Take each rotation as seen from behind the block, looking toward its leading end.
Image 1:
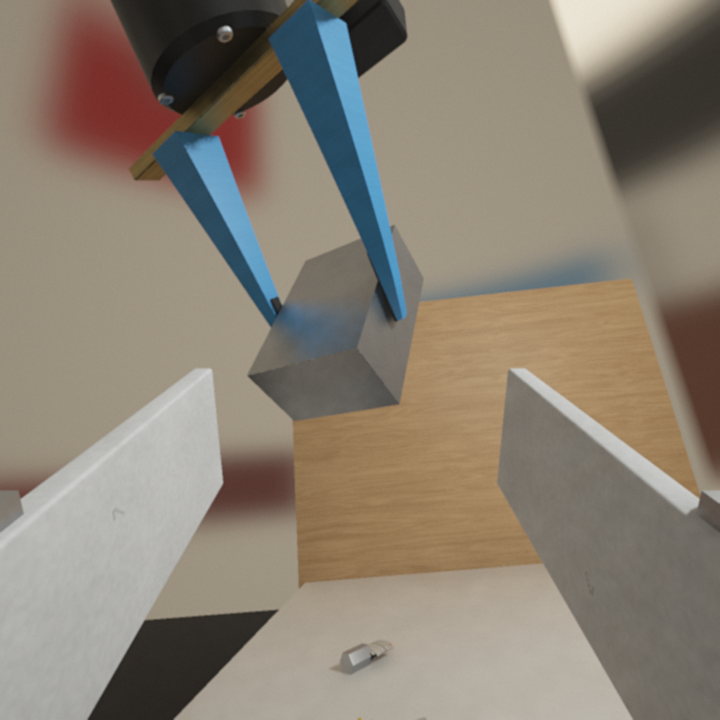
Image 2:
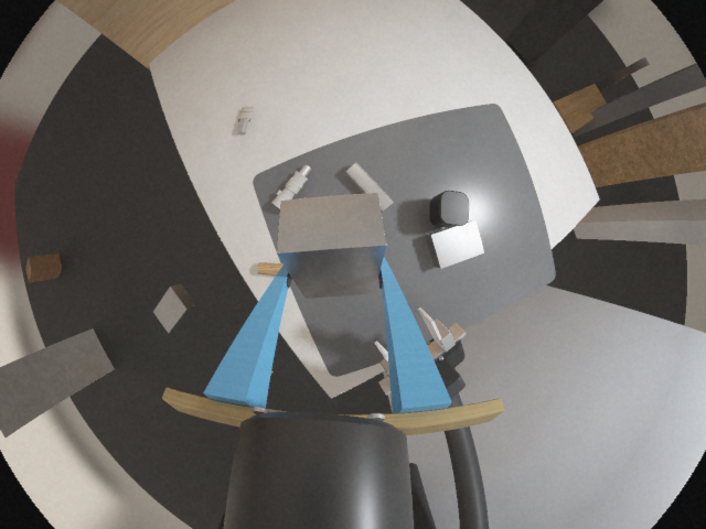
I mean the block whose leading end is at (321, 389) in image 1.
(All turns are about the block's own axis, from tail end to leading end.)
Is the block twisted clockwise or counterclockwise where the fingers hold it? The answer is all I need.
Counterclockwise

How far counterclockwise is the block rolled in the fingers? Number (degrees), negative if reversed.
5
